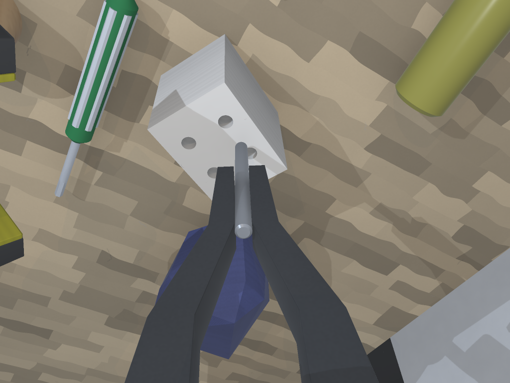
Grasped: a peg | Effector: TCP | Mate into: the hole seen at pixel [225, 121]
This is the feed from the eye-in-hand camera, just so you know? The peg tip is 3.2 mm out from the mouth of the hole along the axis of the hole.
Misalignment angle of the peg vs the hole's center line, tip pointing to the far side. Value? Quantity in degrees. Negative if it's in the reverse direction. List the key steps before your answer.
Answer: Tip at [241, 147]
50 mm back along its center line: [243, 218]
If it were straight, that would be at [245, 248]
The difference has a component of 27.0 px to the near side
At about 2.68 px/mm, that's 27.0 / 2.68 = 10.1 mm
Its rear end leans asin(10.1 / 50) = 12° that way, so its tip points to the far side
Answer: 12
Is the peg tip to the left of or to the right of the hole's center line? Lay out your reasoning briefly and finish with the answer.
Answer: Tip at [241, 147], hole at [225, 121]
Gap along the axis ≈ 3.2 mm
Pushed straight in, it lands at [240, 142]
Its miss has a component of 14.9 px right
Scale that way ≈ 2.8 px/mm
Offset = 14.9 / 2.8 = 5.3 mm
Answer: Right
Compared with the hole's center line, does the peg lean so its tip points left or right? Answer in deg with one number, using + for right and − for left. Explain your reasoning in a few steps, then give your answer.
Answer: Tip at [241, 147]
50 mm back along its center line: [243, 218]
If it were straight, that would be at [245, 248]
The difference has a component of 2.1 px left
At about 3.72 px/mm, that's 2.1 / 3.72 = 0.6 mm
Its rear end leans asin(0.6 / 50) = 1° that way, so its tip points right
Answer: 1
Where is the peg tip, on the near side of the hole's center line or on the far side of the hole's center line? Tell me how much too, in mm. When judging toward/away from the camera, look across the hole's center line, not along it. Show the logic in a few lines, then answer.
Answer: Tip at [241, 147], hole at [225, 121]
Gap along the axis ≈ 3.2 mm
Pushed straight in, it lands at [240, 142]
Its miss has a component of 20.5 px to the far side
Scale that way ≈ 2.4 px/mm
Offset = 20.5 / 2.4 = 8.5 mm
Answer: 8.5 mm to the far side
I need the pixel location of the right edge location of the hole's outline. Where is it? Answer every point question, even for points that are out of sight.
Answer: [233, 121]
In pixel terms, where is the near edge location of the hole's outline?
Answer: [225, 115]
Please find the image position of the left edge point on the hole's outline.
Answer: [218, 122]
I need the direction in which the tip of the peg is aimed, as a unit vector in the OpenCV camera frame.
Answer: [-0.04, -0.46, 0.89]
